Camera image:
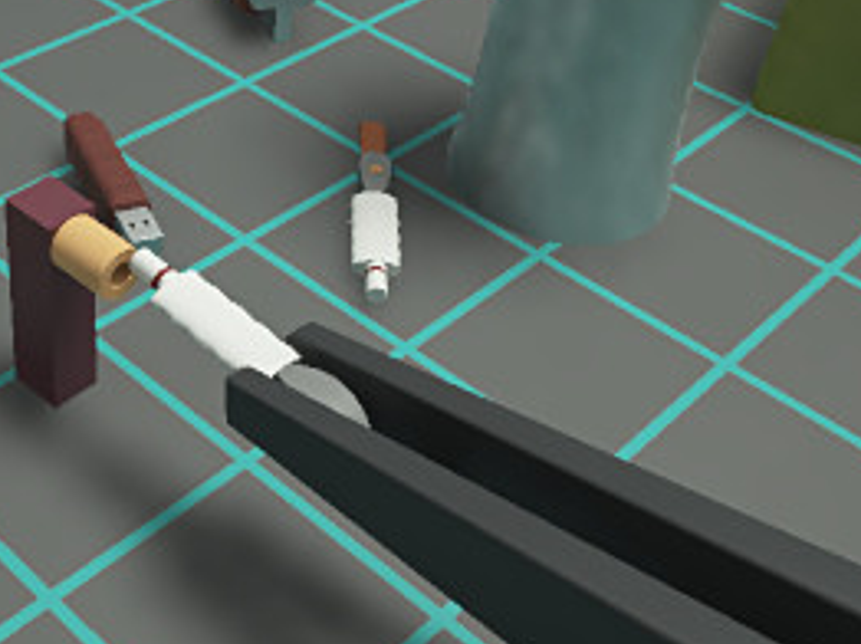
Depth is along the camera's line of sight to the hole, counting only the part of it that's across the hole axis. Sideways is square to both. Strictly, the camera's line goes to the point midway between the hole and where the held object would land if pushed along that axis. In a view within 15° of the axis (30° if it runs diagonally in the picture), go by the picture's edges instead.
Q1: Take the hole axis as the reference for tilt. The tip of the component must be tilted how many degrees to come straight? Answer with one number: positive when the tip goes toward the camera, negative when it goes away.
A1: -4°

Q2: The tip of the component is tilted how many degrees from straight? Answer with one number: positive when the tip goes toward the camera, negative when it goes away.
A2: +4°

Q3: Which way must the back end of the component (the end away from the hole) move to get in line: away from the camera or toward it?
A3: Toward it

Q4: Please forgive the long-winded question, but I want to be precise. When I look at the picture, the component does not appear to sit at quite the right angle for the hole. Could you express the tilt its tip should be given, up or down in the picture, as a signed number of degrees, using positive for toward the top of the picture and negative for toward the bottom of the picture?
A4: -4°

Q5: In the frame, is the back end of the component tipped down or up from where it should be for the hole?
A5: down

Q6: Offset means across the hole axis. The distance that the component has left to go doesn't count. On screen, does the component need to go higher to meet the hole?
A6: No
